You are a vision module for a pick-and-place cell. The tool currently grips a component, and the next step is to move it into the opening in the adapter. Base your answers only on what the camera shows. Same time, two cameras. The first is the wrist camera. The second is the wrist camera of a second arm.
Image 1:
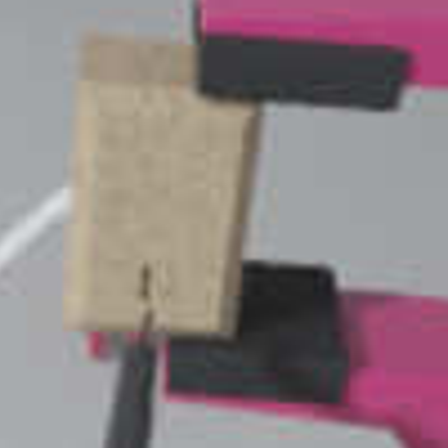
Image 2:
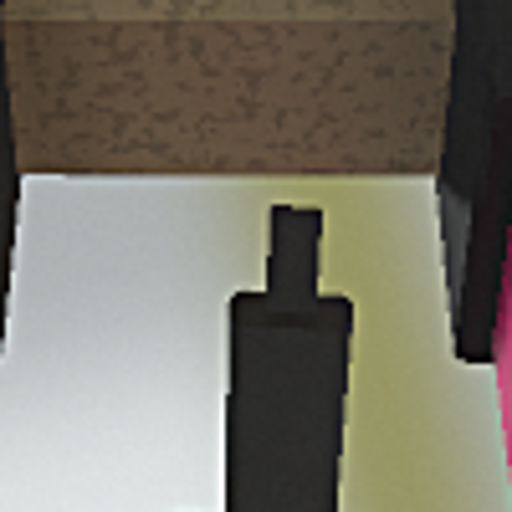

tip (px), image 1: x=148, y=325
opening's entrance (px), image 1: x=145, y=283
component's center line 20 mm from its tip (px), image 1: x=132, y=423
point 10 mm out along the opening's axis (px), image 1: x=146, y=327
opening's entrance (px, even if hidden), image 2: x=322, y=88
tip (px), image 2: x=296, y=209
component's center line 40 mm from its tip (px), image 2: x=282, y=478
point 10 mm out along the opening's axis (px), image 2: x=317, y=185
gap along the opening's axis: 13 mm
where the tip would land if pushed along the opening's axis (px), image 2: x=300, y=88
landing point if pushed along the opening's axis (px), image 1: x=146, y=270
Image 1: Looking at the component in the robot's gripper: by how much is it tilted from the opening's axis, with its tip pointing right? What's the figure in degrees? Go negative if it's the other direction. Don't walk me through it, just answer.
5
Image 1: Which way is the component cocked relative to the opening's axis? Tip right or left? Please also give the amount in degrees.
right, 5°
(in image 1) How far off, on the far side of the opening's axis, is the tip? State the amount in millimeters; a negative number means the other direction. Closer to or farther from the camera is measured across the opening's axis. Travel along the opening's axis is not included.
-2
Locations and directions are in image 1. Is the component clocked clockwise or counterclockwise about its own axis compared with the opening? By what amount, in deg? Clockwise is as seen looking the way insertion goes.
Can't tell exactly from this view: somewhere between 19° clockwise and 10° counterclockwise. A closer look or another angle would help.
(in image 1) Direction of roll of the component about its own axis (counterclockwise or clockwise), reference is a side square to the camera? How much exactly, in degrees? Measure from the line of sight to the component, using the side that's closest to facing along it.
Can't tell exactly from this view: probably between 18° clockwise and 13° counterclockwise. I'd look again from closer, or from another side.
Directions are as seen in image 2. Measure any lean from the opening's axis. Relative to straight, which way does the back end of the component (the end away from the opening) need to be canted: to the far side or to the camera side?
Camera side
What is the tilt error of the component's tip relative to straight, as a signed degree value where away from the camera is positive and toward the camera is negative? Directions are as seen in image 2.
-6°
